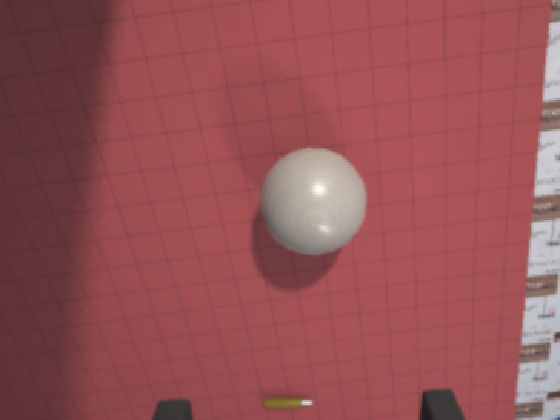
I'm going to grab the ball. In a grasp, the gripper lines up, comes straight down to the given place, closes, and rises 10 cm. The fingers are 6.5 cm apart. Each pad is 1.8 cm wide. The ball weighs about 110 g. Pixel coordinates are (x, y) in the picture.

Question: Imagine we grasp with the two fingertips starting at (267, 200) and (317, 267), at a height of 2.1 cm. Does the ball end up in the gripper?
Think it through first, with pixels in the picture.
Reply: Way in: a finger hits the ball at (275, 214).
Answer: No
